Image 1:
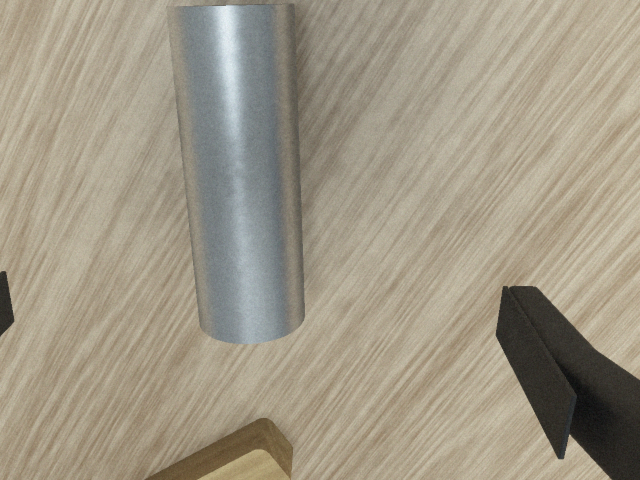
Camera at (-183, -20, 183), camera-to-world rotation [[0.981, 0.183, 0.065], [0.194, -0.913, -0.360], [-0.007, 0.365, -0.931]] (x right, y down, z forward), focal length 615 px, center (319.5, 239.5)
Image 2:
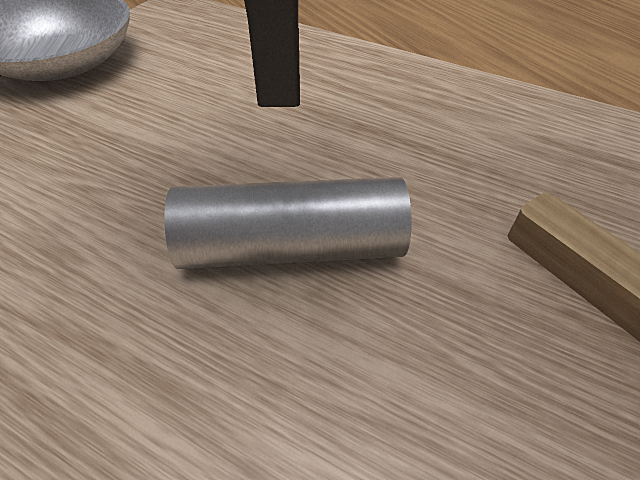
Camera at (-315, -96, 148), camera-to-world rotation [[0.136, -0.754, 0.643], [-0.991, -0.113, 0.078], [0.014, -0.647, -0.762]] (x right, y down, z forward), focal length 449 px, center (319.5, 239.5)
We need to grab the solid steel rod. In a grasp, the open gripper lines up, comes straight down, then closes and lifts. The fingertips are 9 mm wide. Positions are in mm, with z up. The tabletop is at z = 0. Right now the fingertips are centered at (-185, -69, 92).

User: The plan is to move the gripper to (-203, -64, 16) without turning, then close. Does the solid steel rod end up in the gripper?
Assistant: Yes.

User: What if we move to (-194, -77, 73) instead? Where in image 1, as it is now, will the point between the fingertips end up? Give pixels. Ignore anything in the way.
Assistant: (214, 288)

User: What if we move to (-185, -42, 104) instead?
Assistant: (277, 168)

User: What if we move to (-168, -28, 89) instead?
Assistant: (416, 78)

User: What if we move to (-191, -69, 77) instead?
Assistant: (235, 262)

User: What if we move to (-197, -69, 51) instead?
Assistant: (224, 211)

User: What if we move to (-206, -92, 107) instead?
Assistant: (89, 458)

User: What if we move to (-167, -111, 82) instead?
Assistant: (313, 478)
